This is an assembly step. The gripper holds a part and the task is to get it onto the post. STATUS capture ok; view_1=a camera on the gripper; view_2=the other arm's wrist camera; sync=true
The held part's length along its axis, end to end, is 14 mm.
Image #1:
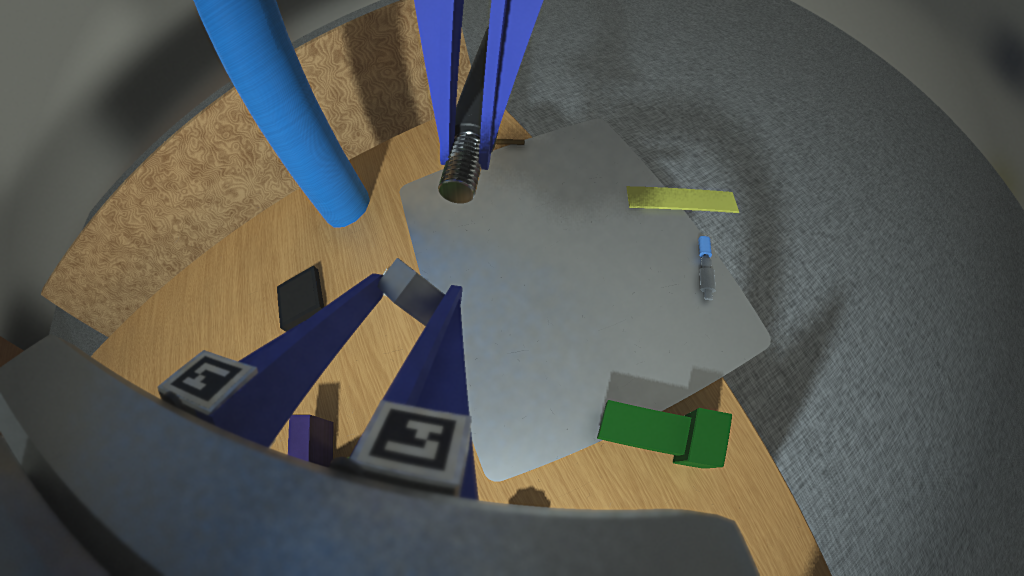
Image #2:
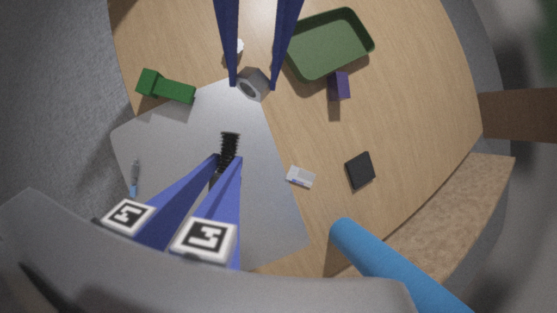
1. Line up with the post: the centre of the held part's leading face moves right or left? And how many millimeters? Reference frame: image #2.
left, 7.3 mm
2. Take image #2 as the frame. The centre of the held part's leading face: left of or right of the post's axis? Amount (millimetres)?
right, 7.3 mm
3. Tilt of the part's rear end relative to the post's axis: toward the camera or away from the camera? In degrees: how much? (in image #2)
away, 8°
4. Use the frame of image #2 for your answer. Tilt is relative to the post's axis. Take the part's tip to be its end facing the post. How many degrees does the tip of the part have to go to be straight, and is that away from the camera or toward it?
8°, away from the camera
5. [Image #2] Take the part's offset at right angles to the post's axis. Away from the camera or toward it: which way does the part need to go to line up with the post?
toward
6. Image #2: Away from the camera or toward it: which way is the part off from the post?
away
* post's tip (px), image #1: (456, 193)
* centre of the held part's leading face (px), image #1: (426, 280)
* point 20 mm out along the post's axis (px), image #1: (445, 234)
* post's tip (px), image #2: (230, 132)
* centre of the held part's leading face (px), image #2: (247, 90)
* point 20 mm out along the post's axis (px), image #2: (235, 105)
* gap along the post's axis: 35.9 mm
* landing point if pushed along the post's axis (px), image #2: (240, 135)
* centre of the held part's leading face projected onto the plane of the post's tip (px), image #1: (445, 205)
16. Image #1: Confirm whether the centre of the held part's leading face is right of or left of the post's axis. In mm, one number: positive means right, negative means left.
-3.0
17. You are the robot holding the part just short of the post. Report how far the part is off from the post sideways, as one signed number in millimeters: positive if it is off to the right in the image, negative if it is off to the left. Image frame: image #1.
-3.0 mm
